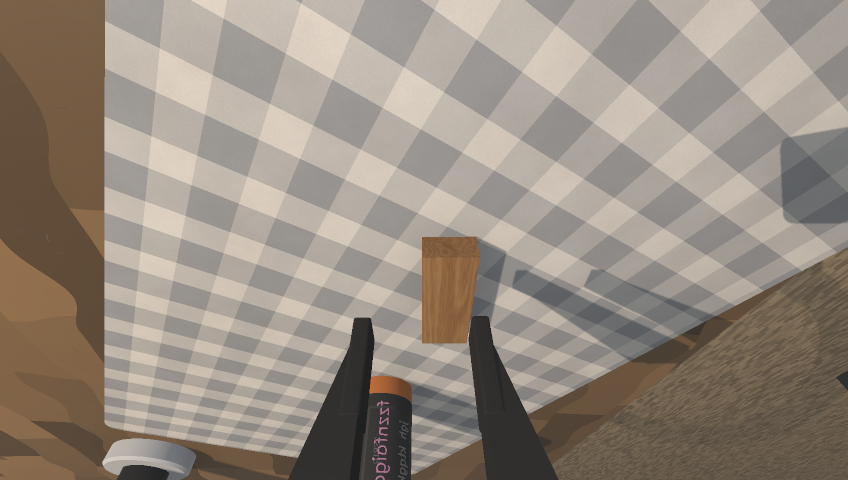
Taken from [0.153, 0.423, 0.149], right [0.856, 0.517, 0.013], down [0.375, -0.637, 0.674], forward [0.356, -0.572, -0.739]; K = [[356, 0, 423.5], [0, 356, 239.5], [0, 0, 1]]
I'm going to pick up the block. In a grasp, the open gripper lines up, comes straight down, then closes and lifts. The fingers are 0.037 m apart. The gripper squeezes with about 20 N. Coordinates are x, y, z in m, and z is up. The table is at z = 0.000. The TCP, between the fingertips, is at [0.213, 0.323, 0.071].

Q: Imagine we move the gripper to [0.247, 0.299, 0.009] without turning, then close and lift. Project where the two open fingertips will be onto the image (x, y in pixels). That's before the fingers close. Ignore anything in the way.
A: [417, 273] and [480, 273]

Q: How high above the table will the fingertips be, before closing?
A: 0.009 m

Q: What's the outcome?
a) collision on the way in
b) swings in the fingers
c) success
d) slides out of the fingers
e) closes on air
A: c

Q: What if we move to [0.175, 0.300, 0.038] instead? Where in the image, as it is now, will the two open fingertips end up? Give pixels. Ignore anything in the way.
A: [279, 265] and [362, 265]

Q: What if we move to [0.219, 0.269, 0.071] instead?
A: [333, 388] and [411, 387]

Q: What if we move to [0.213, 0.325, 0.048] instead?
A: [380, 280] and [466, 279]

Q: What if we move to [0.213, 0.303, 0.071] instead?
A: [352, 352] and [441, 351]
